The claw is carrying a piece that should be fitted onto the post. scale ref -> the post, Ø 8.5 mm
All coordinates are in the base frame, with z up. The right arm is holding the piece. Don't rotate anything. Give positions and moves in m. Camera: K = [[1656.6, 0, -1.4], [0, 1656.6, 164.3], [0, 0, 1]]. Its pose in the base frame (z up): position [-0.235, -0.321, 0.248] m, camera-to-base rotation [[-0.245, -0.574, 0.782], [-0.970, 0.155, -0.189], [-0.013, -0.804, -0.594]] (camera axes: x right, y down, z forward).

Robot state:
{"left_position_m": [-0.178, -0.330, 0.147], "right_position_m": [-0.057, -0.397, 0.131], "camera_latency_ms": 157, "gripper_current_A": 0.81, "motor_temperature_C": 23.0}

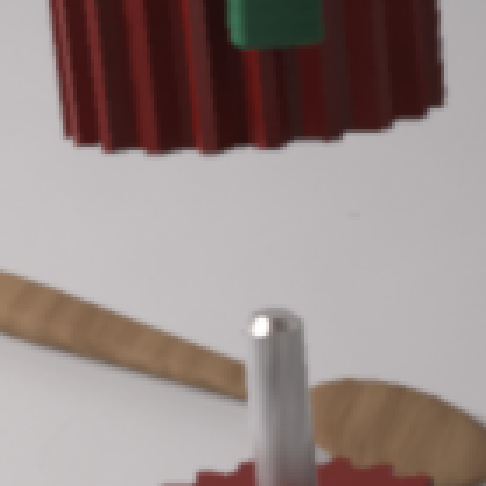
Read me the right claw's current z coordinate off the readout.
0.131
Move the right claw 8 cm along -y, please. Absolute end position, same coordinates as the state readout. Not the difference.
[-0.057, -0.477, 0.131]
